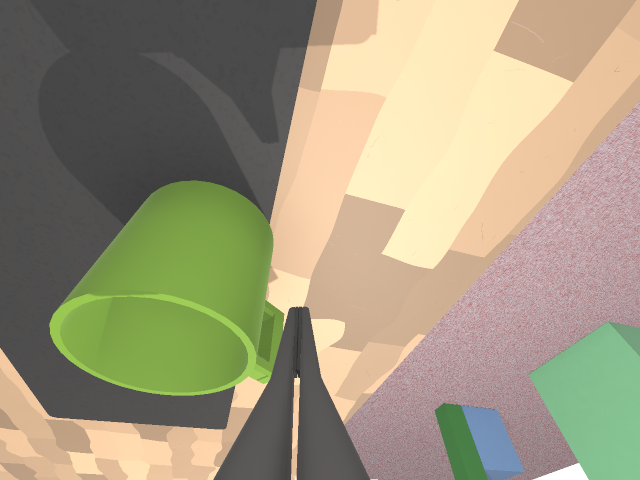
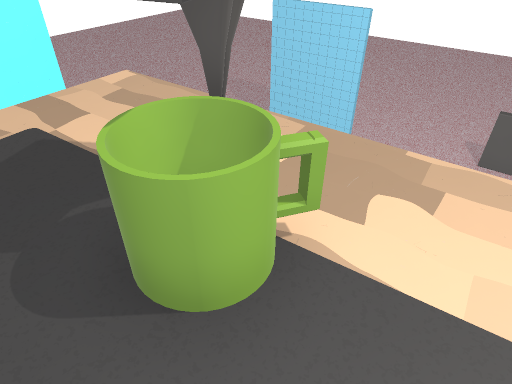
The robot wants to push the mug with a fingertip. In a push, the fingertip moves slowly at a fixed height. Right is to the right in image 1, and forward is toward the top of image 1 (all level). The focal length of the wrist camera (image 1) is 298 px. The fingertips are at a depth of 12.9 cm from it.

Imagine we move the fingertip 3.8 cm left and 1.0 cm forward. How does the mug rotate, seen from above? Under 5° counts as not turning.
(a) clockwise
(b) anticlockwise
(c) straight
b
